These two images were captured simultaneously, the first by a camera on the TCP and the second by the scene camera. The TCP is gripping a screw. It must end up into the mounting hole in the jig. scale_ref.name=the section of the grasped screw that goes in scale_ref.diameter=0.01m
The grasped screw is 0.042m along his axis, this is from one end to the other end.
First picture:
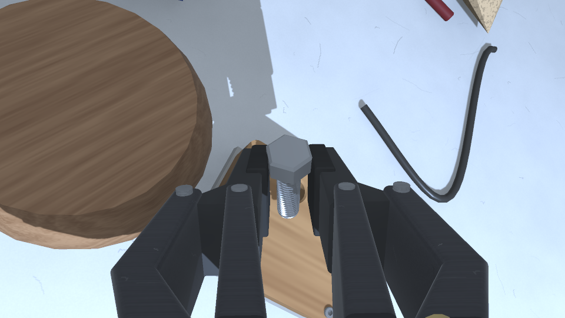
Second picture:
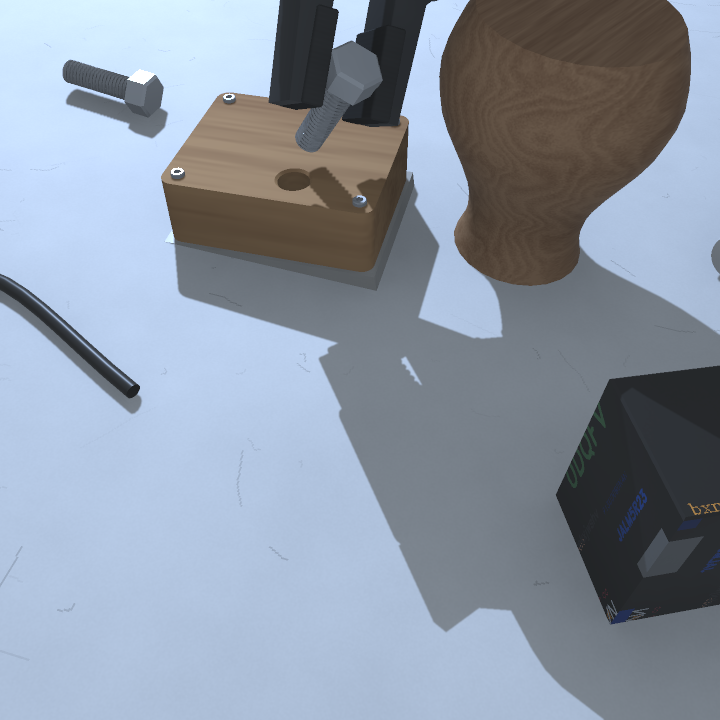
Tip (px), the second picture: (307, 140)
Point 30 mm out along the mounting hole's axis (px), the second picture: (287, 99)
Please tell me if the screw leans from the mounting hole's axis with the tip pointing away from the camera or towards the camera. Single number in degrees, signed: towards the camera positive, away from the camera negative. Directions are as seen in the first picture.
-13
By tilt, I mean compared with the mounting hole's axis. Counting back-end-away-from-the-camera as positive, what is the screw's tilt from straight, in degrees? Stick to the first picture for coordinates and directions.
-13 degrees
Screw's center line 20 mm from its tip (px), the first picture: (288, 184)
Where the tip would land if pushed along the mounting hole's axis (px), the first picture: (281, 211)
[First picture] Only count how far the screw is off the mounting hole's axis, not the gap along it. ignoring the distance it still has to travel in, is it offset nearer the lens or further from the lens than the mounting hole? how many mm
nearer the lens, 10.2 mm
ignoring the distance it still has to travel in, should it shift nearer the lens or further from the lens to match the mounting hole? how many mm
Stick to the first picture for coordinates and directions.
further from the lens, 10.2 mm
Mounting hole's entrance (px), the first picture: (295, 190)
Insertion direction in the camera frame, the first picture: [-0.38, 0.23, 0.90]
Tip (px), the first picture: (288, 209)
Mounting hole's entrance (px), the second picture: (293, 179)
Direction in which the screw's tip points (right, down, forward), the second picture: [-0.42, 0.34, 0.84]
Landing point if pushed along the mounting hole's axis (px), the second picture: (309, 159)
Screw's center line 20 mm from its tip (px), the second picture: (330, 106)
